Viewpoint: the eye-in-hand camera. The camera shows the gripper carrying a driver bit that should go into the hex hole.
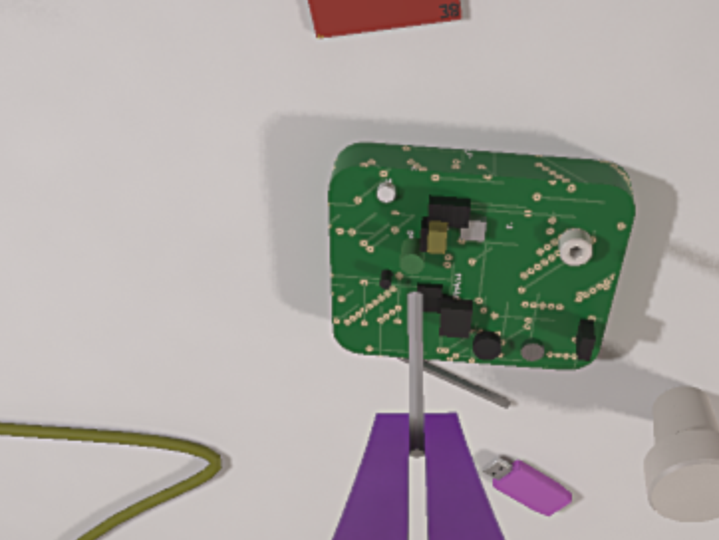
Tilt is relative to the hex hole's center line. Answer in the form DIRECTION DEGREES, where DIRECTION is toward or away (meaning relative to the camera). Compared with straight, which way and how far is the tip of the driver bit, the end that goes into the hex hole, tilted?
toward 7

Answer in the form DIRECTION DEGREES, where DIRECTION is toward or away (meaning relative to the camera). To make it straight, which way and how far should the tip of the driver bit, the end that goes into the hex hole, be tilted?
away 7

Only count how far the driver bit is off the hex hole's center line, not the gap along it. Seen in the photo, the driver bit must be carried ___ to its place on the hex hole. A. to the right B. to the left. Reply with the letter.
A

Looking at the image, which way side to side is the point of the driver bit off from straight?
Left

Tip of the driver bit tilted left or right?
Left

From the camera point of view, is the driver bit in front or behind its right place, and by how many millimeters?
In front, 17.1 mm
